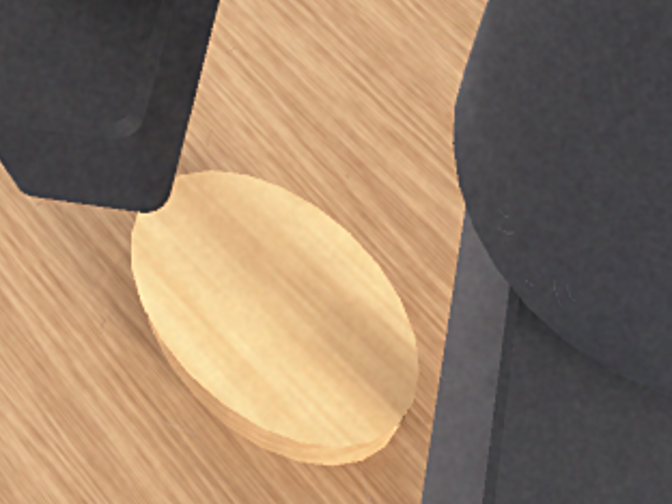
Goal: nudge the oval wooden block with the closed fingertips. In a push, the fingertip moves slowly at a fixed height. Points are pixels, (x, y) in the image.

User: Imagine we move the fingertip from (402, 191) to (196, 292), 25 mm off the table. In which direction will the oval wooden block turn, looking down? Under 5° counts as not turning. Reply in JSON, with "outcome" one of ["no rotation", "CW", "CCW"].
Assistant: {"outcome": "CCW"}
